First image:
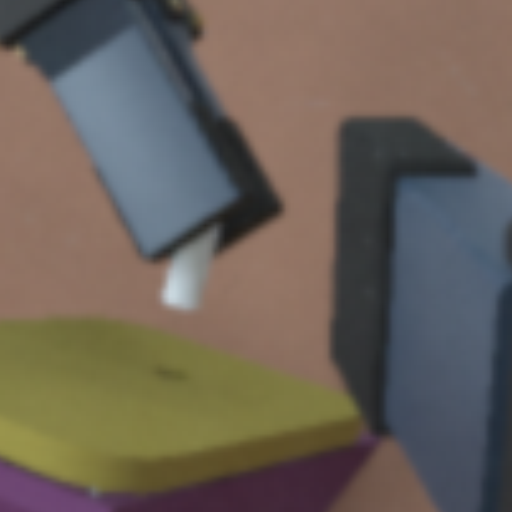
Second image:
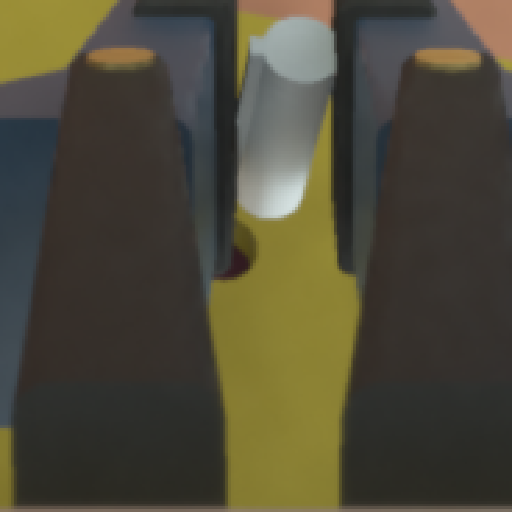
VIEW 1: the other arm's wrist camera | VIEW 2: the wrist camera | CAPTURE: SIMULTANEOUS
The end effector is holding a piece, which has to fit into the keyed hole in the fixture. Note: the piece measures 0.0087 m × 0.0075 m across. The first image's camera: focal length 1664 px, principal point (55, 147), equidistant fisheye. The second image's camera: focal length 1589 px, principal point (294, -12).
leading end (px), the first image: (181, 304)
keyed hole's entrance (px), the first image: (171, 374)
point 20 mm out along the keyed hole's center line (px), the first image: (194, 281)
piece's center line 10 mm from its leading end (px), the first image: (193, 256)
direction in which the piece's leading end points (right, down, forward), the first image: [-0.23, 0.97, 0.09]
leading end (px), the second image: (268, 187)
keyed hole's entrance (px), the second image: (222, 247)
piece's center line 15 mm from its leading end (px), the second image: (286, 114)
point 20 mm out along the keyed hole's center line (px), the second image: (241, 160)
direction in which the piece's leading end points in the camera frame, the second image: [-0.13, 0.59, 0.80]
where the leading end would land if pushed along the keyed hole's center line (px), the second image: (252, 252)
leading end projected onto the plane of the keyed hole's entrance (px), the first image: (163, 375)
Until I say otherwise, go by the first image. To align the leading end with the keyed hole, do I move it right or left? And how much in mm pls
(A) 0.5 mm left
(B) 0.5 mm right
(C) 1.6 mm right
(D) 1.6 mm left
C
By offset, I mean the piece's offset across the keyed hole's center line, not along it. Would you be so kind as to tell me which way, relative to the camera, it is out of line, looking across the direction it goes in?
Toward the camera
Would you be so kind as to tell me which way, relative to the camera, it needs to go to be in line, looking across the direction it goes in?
Away from the camera
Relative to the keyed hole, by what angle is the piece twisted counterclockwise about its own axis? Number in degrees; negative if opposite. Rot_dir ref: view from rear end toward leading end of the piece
7
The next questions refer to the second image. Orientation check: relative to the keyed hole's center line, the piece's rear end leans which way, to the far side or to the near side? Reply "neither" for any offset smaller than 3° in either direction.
neither
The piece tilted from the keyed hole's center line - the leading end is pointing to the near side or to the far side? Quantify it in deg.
0°
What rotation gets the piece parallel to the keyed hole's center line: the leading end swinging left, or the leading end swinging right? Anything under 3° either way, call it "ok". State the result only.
ok
